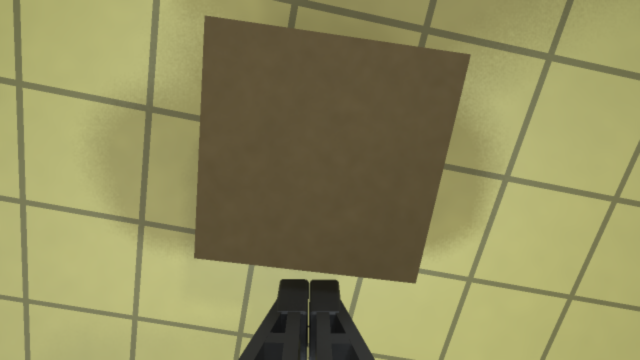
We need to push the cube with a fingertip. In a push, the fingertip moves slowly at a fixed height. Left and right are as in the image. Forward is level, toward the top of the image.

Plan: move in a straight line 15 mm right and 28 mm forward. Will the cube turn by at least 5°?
Yes

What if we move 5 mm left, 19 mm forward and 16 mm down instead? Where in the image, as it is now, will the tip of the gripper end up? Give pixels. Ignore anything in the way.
[293, 217]

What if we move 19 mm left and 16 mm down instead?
[249, 272]

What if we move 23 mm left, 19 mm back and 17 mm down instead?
[242, 320]
